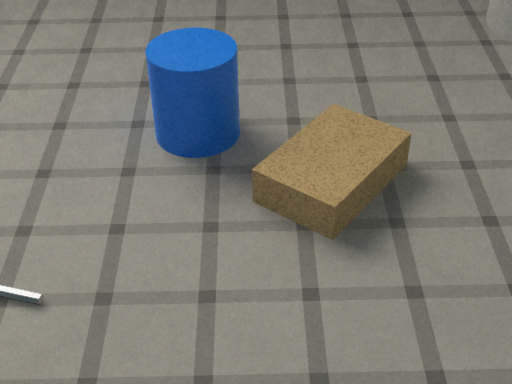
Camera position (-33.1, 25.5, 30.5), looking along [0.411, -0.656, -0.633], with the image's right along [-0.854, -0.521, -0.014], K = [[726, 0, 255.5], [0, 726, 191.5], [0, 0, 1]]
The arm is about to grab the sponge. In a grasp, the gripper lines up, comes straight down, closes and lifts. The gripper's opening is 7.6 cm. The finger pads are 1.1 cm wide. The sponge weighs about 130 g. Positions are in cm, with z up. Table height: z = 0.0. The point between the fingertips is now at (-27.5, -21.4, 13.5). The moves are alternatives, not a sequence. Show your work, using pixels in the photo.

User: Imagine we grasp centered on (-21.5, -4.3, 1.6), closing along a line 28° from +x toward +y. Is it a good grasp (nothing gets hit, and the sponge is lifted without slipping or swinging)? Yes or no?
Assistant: Open fingertips: (294, 230) and (424, 234)
Their height above the table: 1.6 cm
Way in: clear.
Between the pads: nothing. They close 0.5 cm to the side of it.
Answer: No

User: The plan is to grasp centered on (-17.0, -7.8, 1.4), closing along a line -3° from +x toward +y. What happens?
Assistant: Open fingertips: (269, 160) and (371, 200)
Their height above the table: 1.4 cm
Way in: clear.
The fingers overlap it by 1.2 cm from their tips.
Width at the pads: 6.1 cm
Once gripped, the pads press on it head-on.
Weight: about 130 g
Center of mass: (333, 166), 1.8 cm horizontally from the middle of where it's gripped
The pads can hold that.
Answer: It's held firmly, and lifts cleanly.

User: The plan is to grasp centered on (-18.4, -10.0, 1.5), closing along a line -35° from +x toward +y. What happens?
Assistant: Open fingertips: (325, 137) and (383, 201)
Their height above the table: 1.5 cm
Way in: a finger hits the sponge at (332, 122).
Answer: A finger hits the sponge on the way in.
